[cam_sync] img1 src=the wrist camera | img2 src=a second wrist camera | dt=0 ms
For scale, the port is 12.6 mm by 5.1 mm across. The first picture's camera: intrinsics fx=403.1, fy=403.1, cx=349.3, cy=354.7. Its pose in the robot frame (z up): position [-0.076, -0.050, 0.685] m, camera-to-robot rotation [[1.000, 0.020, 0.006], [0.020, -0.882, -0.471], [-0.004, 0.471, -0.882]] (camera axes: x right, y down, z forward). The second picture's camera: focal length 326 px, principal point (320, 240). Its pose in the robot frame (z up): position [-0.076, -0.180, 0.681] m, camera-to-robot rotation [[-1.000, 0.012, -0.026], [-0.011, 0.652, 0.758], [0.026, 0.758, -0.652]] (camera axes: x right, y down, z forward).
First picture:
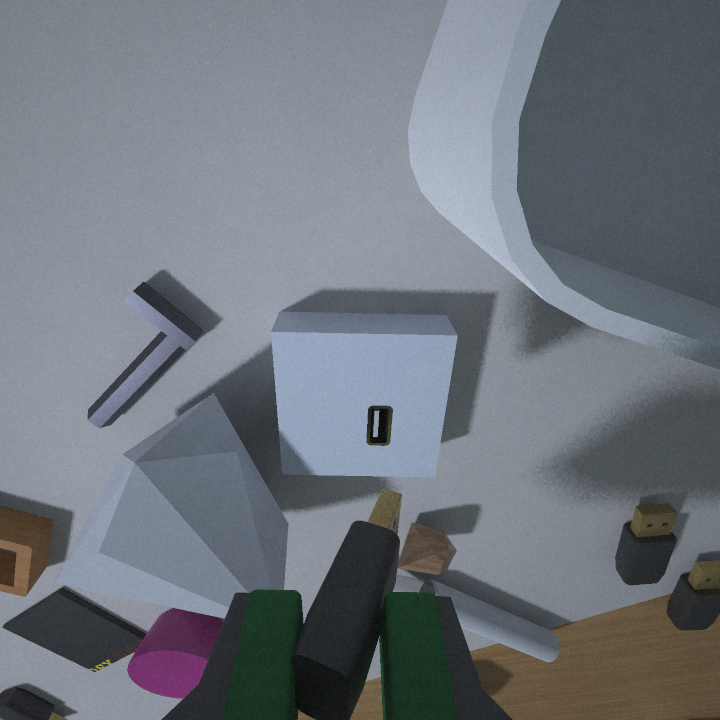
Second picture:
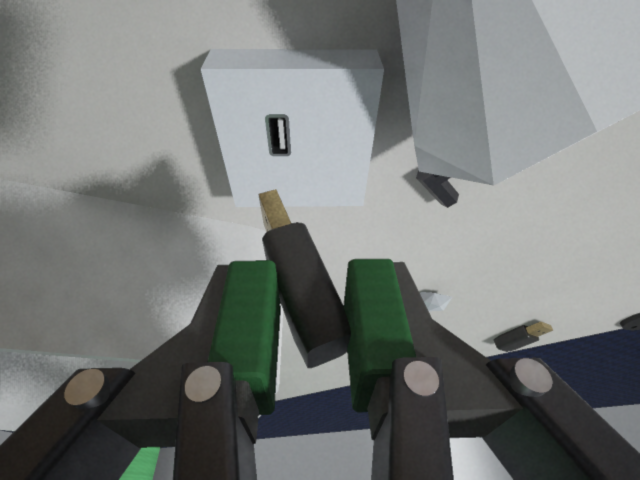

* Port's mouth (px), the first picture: (379, 426)
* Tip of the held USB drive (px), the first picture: (390, 511)
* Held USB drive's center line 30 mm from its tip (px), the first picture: (340, 639)
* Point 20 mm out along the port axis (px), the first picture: (384, 476)
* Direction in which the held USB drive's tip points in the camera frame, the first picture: [0.35, -0.34, 0.87]
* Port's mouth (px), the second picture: (278, 136)
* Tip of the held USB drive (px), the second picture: (269, 207)
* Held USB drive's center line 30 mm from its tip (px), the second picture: (313, 314)
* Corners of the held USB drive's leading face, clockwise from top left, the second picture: (257, 192), (276, 188), (279, 219), (263, 224)
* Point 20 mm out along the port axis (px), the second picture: (274, 177)
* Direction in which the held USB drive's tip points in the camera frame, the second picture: [-0.37, -0.77, 0.52]
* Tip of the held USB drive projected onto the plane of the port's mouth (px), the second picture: (277, 137)
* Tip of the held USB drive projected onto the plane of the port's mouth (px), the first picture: (381, 424)
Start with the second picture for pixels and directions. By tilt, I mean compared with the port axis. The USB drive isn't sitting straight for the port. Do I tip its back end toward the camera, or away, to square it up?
Toward
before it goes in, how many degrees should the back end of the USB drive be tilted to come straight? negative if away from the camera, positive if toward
+2.3°
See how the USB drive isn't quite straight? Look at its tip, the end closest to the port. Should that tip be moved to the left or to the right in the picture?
Right
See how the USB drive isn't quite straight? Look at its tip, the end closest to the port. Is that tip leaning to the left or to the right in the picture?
Left
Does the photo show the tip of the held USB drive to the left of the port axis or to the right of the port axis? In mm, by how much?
0 mm
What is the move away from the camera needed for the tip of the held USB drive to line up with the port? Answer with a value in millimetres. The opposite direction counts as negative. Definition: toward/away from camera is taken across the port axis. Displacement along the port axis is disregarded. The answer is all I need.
-1
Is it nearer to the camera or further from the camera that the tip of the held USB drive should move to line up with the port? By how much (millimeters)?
Nearer, 1 mm
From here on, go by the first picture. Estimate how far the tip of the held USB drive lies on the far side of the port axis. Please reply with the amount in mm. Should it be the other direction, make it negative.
0
